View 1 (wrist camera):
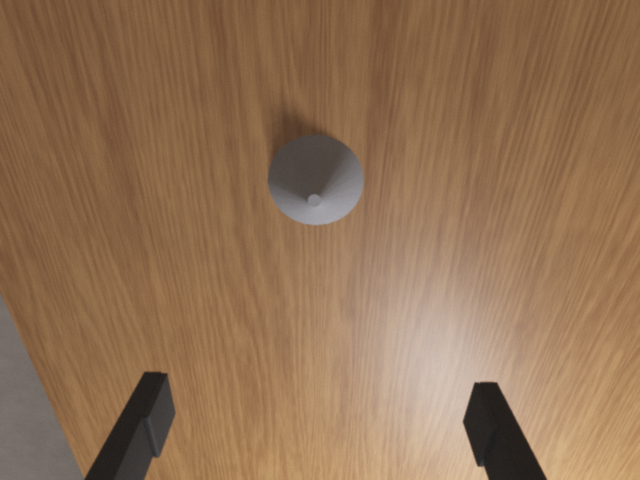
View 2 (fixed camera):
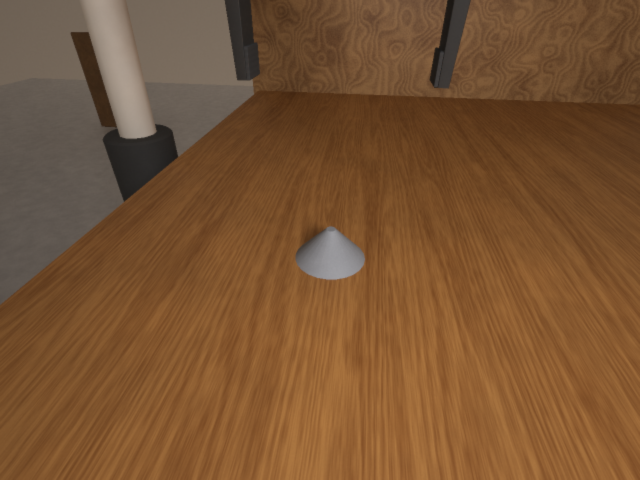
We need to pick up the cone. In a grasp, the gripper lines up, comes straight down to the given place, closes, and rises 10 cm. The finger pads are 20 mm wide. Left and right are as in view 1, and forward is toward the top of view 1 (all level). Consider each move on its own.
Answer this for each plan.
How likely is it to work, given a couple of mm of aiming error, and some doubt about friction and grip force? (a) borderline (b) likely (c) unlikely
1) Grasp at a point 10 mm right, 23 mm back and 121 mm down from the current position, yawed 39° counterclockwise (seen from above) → c
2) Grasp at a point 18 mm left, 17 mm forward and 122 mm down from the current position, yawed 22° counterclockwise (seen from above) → c
